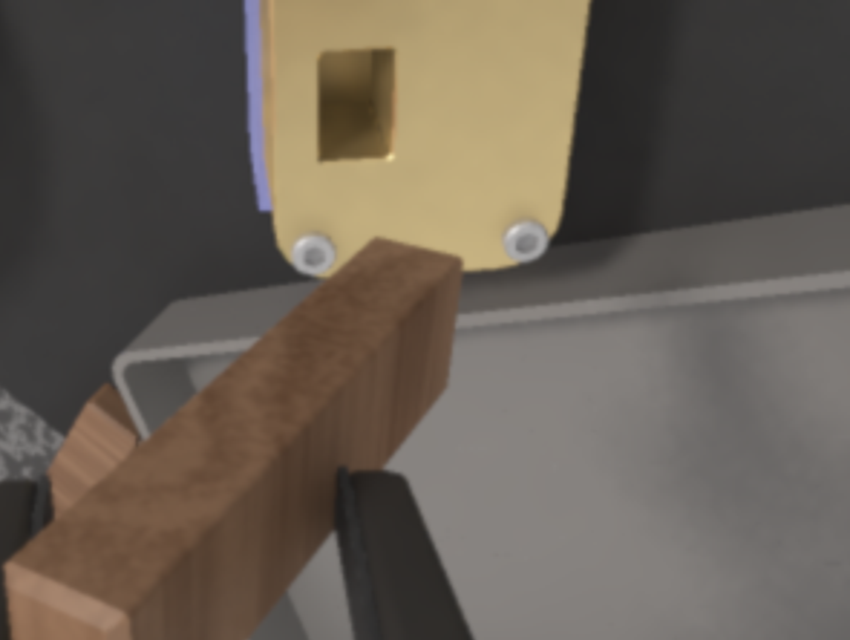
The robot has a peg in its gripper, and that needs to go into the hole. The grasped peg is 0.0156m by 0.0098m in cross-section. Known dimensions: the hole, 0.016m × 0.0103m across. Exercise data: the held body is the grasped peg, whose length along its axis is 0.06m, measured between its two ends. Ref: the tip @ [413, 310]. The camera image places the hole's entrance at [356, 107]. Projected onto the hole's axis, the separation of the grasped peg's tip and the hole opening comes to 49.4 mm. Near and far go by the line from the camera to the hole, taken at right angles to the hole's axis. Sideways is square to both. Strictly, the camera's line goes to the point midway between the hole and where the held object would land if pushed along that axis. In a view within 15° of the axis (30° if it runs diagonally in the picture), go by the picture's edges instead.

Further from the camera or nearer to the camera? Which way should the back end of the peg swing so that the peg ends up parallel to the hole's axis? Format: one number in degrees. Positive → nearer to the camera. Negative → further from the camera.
-17
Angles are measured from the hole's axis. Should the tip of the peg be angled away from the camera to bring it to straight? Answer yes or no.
no
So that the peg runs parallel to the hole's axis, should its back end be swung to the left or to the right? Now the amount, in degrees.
Right, 29°
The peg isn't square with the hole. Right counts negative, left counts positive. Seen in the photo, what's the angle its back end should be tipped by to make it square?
-29°
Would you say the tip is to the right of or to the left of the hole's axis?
Left
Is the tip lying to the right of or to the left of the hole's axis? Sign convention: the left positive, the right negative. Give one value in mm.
+1
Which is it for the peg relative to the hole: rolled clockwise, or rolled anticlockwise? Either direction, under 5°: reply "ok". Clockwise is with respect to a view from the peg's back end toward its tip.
ok
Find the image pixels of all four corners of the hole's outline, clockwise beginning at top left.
[319, 54], [396, 49], [391, 158], [319, 163]
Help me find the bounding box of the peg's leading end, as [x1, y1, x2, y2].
[372, 240, 459, 378]
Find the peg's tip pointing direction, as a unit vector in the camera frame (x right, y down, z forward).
[0.52, -0.43, 0.74]
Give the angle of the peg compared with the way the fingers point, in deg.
33°
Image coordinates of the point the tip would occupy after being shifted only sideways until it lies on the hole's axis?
[420, 299]
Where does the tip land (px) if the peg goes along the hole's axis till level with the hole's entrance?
[351, 116]
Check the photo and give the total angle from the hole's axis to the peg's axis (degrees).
33°
